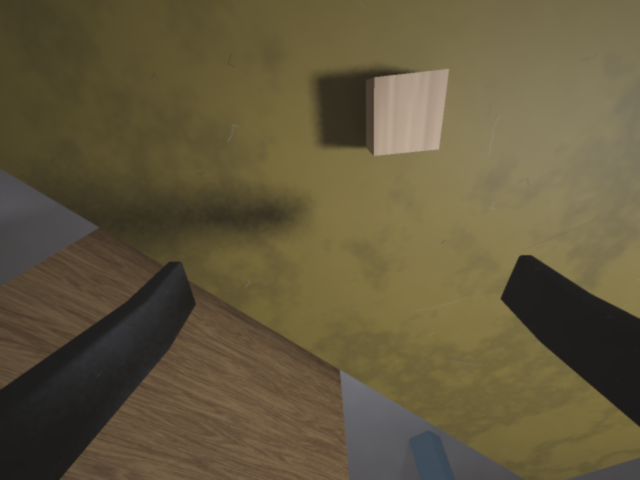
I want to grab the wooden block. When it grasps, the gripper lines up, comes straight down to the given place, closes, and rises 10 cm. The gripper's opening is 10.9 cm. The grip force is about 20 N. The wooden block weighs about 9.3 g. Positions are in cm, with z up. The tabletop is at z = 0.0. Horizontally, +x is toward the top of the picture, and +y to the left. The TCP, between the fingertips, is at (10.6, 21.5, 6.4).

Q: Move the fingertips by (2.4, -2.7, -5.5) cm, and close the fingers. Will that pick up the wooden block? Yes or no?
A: No
